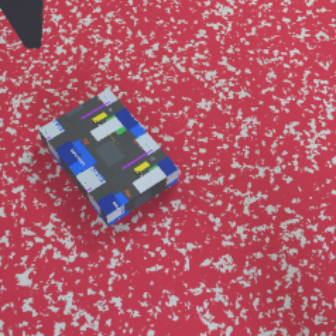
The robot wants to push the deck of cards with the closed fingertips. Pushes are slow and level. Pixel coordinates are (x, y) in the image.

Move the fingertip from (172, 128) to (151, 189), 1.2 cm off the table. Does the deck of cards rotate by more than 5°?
Yes
